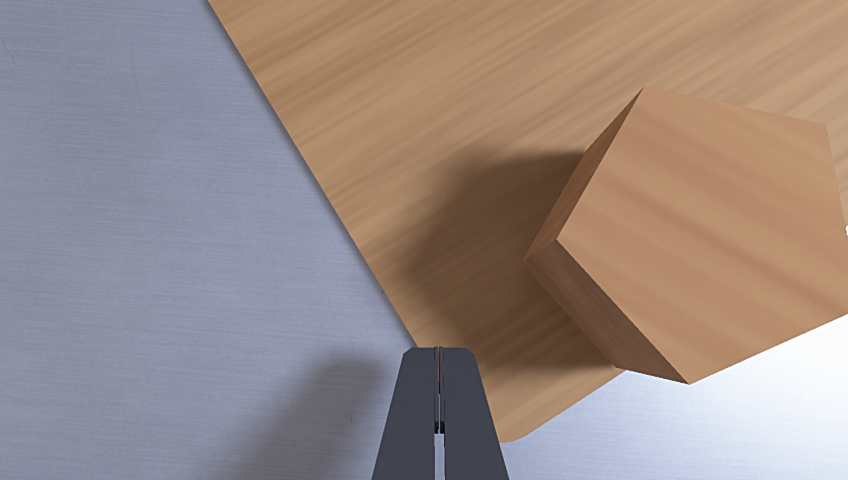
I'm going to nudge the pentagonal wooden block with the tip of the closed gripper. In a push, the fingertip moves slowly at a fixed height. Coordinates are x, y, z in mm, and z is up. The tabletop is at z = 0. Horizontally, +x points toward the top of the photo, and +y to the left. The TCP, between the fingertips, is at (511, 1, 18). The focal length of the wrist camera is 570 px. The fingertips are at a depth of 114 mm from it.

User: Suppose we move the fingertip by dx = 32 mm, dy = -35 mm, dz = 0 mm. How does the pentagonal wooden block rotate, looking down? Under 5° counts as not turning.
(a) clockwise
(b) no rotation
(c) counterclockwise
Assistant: a

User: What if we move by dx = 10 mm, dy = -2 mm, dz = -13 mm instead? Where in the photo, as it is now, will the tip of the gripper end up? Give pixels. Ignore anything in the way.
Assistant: (447, 305)
